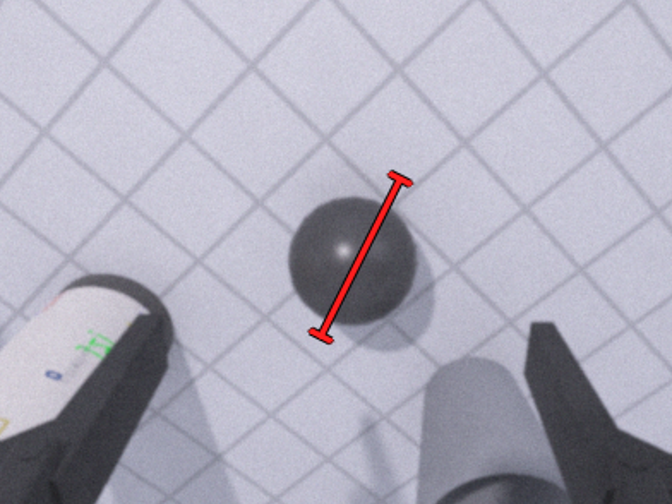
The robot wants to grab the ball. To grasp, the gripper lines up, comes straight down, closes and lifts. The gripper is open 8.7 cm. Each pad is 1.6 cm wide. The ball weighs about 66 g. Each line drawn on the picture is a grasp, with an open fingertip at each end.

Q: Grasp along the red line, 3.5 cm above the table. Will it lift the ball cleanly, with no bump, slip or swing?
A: Yes.
